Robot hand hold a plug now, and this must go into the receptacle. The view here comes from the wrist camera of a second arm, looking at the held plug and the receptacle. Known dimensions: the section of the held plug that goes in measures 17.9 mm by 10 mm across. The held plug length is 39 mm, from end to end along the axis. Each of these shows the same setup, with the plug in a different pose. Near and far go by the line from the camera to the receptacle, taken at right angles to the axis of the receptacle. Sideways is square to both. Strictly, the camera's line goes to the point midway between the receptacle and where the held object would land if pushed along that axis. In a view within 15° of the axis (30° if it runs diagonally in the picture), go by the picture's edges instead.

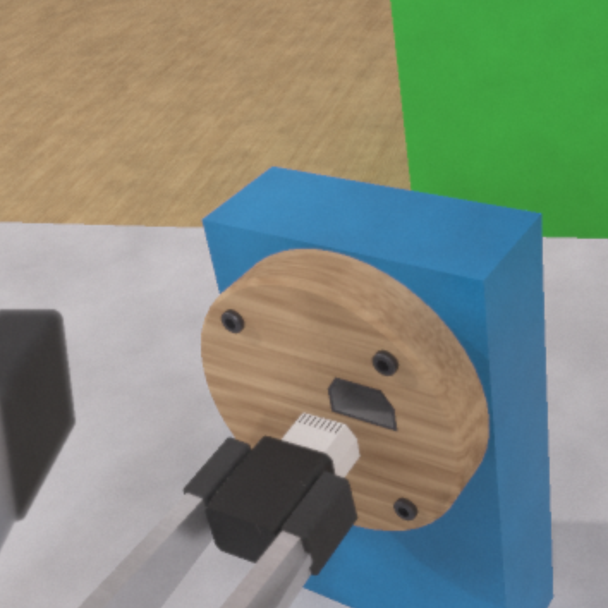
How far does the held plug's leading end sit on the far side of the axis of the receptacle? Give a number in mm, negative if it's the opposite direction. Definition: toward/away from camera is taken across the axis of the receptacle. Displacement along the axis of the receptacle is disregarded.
3.5

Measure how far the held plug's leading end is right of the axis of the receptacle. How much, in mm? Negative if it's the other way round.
-1.4

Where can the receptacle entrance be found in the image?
[361, 402]

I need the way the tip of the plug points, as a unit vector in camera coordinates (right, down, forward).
[0.47, -0.55, 0.69]

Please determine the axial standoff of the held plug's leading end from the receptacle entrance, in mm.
11.8

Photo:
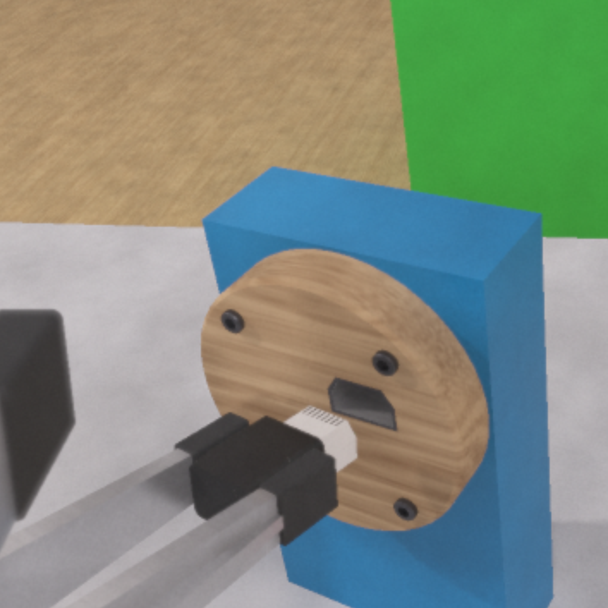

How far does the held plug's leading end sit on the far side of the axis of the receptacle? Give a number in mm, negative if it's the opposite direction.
2.7

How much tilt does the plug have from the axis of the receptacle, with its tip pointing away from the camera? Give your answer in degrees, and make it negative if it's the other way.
3.8

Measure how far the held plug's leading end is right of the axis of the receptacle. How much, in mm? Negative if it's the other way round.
-1.5

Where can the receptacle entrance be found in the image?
[361, 402]

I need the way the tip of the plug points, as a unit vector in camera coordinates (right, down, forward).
[0.62, -0.35, 0.70]

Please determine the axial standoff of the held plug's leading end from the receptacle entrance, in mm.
11.1

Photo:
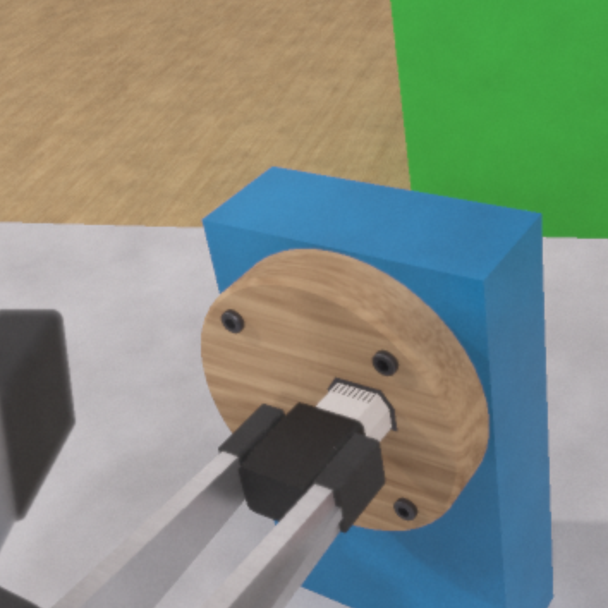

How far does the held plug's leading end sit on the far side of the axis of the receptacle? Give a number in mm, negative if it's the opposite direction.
0.0

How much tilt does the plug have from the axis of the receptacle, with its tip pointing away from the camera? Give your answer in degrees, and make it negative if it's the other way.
0.0

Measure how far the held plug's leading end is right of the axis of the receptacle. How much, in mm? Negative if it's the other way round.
0.0

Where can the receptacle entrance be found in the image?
[361, 402]

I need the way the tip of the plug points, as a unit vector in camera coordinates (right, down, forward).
[0.52, -0.53, 0.68]

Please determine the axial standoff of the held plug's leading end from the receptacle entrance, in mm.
0.1

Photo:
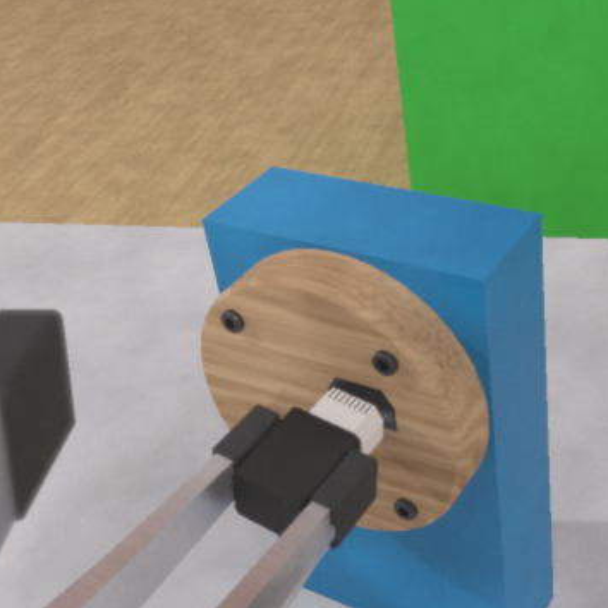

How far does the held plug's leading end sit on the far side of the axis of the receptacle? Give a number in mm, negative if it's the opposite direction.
-0.3

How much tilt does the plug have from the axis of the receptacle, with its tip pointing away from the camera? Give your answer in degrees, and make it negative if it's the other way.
0.0

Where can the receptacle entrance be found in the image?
[361, 402]

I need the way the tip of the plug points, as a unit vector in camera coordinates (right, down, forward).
[0.52, -0.53, 0.67]

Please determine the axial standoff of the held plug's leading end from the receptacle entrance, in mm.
3.6

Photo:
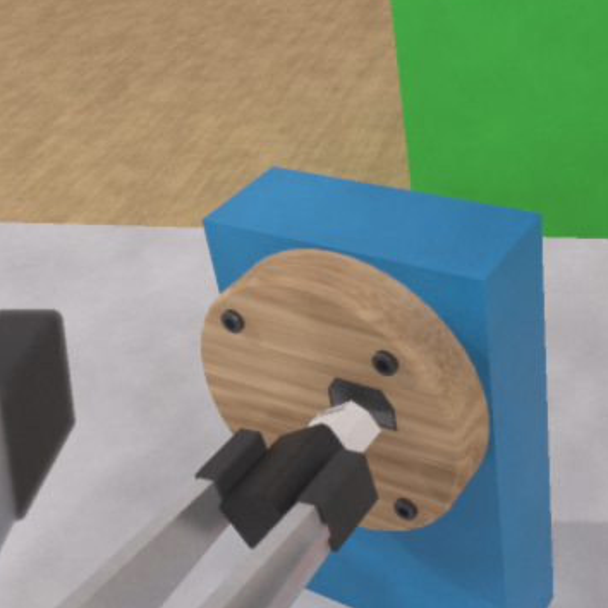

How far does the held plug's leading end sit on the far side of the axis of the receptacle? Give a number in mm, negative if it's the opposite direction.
-1.8

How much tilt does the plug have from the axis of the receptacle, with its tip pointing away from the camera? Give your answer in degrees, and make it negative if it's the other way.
0.0

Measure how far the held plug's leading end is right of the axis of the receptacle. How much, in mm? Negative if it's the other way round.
0.6

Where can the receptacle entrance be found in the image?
[361, 402]

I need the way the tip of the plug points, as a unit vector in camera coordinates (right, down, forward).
[0.52, -0.53, 0.68]

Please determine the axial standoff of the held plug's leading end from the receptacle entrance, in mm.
8.8
